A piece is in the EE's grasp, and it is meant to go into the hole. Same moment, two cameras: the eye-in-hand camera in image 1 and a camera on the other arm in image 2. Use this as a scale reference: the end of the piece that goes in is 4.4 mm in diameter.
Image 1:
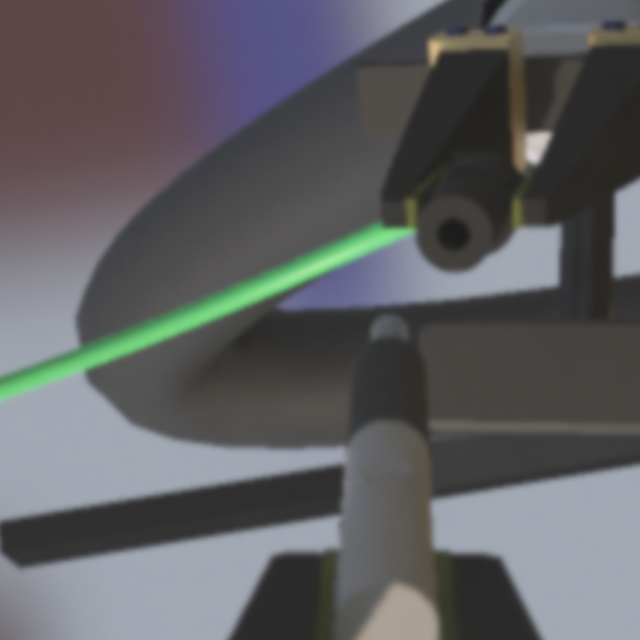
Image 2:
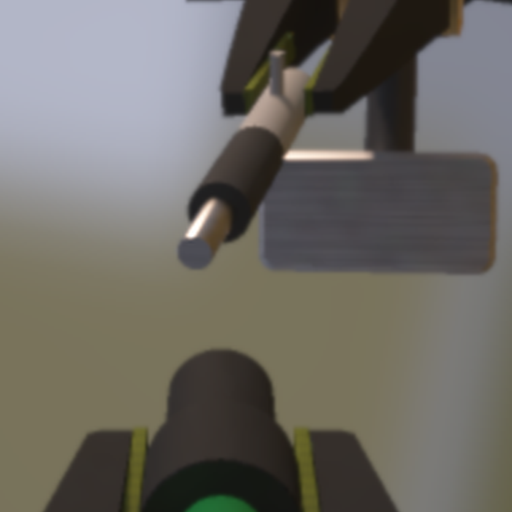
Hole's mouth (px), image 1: (453, 234)
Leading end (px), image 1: (389, 331)
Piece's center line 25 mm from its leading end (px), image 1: (388, 408)
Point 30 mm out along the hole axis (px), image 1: (407, 291)
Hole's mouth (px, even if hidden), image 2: (220, 397)
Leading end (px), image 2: (194, 253)
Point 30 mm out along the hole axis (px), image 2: (220, 290)
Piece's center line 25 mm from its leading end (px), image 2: (237, 184)
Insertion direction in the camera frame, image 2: [0.00, 0.37, -0.93]
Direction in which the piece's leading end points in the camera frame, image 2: [-0.21, 0.41, -0.89]
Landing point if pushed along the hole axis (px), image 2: (189, 345)
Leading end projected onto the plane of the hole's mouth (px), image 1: (432, 275)
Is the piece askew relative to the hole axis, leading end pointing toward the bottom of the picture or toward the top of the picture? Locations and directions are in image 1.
Up
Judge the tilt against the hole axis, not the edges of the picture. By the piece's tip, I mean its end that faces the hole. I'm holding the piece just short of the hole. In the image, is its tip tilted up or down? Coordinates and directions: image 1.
Up
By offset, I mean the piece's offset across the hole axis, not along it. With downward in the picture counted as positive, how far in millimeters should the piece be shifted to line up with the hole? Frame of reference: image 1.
-5.8 mm
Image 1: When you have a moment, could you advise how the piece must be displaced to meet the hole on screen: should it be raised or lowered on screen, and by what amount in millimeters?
Raised, 5.8 mm
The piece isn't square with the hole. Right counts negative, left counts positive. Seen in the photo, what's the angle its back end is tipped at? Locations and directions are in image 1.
-12°
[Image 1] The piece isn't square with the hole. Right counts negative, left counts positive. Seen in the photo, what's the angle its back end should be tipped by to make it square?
12°
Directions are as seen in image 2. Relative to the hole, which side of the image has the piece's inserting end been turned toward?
Left
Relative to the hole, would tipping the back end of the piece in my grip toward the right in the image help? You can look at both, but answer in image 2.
No
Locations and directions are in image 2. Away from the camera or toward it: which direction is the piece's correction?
Away from the camera.
